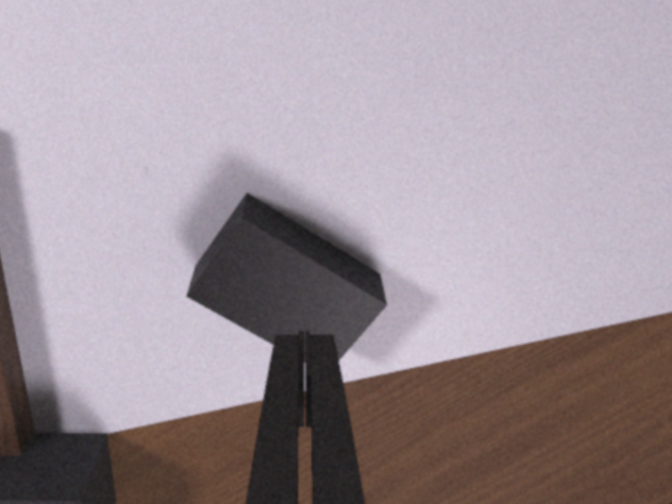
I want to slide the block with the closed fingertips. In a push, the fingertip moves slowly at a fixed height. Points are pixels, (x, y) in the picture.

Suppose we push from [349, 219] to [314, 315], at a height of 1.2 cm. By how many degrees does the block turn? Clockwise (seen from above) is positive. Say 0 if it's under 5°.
44

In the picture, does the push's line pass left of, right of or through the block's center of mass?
Right of it

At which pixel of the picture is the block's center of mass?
[287, 284]

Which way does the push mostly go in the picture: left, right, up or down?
down
